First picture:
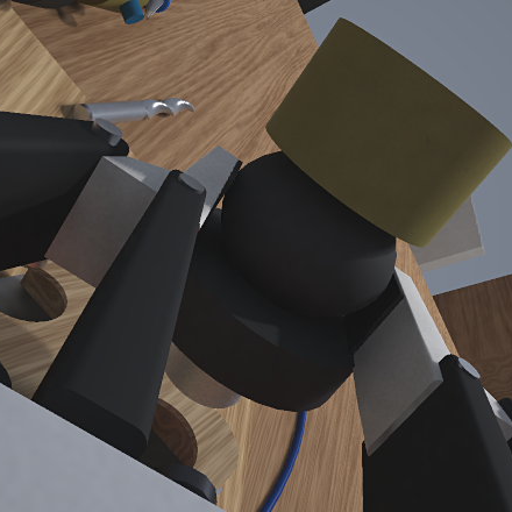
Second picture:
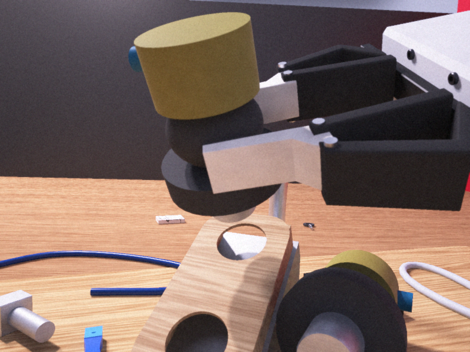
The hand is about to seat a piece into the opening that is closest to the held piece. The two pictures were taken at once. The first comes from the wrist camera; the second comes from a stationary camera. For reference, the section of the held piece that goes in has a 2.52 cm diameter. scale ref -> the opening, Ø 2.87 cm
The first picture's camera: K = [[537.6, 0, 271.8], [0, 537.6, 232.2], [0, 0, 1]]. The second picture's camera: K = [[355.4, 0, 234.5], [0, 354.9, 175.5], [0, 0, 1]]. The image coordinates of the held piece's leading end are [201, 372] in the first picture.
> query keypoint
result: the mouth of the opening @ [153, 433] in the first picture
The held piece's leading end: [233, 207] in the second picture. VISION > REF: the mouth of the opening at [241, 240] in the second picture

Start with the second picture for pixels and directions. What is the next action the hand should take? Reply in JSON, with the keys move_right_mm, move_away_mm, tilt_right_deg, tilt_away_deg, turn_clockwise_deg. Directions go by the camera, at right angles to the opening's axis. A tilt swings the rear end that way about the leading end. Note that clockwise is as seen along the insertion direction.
{"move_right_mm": 0.0, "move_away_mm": 0.0, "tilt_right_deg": 0, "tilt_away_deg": 0, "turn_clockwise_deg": 0}
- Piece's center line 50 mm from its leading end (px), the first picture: [311, 228]
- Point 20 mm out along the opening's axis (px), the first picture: [190, 385]
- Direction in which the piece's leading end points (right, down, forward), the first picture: [-0.57, 0.76, 0.31]
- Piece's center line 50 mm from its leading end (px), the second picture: [213, 123]
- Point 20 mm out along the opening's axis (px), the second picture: [235, 214]
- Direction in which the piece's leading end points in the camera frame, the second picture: [0.17, 0.81, 0.56]
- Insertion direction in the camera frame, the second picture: [0.17, 0.81, 0.56]
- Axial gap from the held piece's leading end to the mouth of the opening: 25.3 mm
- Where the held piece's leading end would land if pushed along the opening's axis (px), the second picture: [241, 240]
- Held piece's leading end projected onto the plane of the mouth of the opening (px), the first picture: [153, 433]
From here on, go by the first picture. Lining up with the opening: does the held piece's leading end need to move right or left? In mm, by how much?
0.0 mm
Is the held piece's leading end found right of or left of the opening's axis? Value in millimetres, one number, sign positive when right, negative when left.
0.0
